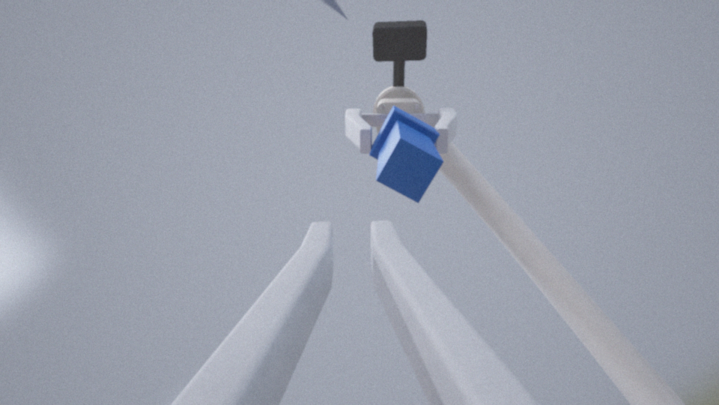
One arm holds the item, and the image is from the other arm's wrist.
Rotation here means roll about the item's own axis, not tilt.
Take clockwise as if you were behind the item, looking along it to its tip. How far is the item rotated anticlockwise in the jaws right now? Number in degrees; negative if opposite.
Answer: +29

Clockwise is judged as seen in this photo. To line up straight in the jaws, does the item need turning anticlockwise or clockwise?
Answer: anticlockwise

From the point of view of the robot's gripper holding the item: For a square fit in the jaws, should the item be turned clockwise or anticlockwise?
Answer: clockwise
